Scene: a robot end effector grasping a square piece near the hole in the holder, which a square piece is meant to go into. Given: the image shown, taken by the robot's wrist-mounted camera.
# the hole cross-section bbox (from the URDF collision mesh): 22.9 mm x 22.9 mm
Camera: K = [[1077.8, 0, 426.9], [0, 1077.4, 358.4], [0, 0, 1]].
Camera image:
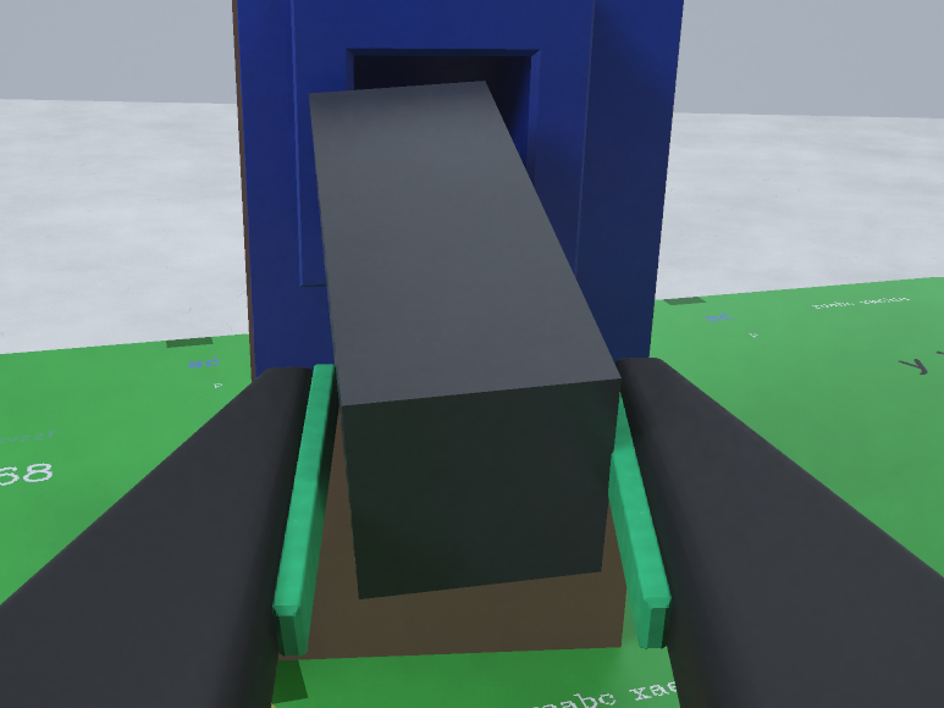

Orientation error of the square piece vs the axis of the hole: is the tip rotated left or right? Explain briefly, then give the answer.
Tip at x=400, y=167
50 mm back along its center line: x=461, y=412
If it were straight, that would be at x=434, y=291
The difference has a component of 29.6 px right
At about 11.43 px/mm, that's 29.6 / 11.43 = 2.6 mm
Its rear end leans asin(2.6 / 50) = 3° that way, so its tip points left
Answer: left

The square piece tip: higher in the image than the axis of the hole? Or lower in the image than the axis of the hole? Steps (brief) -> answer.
Tip at x=400, y=167, hole at x=442, y=147
Gap along the axis ≈ 4.7 mm
Pushed straight in, it lands at x=398, y=160
Its miss has a component of 12.8 px down in the image
Scale that way ≈ 7.61 px/mm
Offset = 12.8 / 7.61 = 1.7 mm
Answer: lower

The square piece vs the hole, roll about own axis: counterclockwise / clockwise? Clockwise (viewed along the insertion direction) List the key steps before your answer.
Across its tip, its midline runs from x=316, y=174 to x=484, y=161
Matched to the hole, that would run from x=315, y=169 to x=484, y=166
So it's rolled about 4° counterclockwise
Answer: counterclockwise

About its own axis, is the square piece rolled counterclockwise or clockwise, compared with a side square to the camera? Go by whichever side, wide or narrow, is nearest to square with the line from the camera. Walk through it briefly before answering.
Across its tip, its midline runs from x=316, y=174 to x=484, y=161
Square to the camera, that would run from x=318, y=188 to x=483, y=147
So it's rolled about 11° clockwise
Answer: clockwise

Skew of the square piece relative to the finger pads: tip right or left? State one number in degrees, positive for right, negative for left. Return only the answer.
-8

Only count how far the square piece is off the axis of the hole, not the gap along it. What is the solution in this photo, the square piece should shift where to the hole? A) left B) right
B

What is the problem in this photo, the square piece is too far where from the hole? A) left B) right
A

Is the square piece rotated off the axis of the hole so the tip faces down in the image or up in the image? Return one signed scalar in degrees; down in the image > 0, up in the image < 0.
-14

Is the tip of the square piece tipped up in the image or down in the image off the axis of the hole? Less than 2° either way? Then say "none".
up

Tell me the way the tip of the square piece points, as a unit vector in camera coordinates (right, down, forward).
[-0.13, -0.58, 0.80]

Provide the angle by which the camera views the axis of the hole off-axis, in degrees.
12°
